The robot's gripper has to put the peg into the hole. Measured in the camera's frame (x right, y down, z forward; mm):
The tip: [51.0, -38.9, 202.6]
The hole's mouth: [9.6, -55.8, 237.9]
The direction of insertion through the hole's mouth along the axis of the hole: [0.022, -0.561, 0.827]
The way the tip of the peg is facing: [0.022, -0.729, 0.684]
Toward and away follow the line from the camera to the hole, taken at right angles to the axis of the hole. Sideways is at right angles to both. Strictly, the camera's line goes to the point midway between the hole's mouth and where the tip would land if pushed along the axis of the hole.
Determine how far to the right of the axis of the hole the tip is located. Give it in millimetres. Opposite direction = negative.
42.1
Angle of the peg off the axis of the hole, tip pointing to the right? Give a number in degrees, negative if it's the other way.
3.7
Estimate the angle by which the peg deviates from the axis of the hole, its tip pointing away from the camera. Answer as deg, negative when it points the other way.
-12.1
